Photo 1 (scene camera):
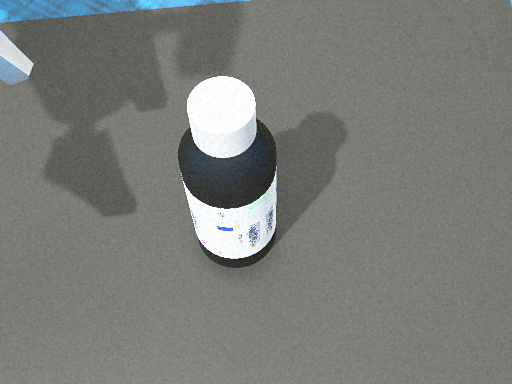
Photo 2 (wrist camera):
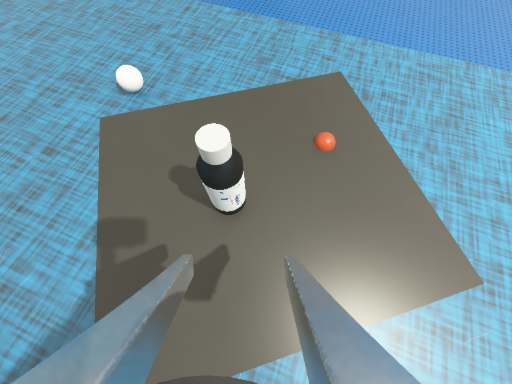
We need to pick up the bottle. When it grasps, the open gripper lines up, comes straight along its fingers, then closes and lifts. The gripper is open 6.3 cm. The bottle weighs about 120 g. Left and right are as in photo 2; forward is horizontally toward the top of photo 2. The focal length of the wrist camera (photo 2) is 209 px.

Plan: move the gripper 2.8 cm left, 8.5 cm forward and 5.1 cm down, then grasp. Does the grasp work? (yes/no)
yes

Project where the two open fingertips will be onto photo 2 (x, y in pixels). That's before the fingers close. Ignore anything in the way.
(189, 186) and (248, 186)

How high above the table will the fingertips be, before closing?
6.1 cm

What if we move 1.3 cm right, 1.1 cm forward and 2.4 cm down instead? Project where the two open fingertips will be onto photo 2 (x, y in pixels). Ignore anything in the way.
(218, 254) and (295, 254)

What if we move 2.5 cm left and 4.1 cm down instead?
(176, 269) and (249, 269)

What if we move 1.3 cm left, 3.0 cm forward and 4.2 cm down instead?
(194, 235) and (262, 235)

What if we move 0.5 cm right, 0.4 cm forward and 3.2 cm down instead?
(209, 264) and (284, 263)

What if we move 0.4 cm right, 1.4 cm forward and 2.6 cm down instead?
(208, 250) and (284, 250)

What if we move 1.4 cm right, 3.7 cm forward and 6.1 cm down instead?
(226, 232) and (288, 232)

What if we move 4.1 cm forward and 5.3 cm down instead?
(212, 227) and (274, 227)

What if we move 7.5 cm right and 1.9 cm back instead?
(304, 295) and (399, 294)
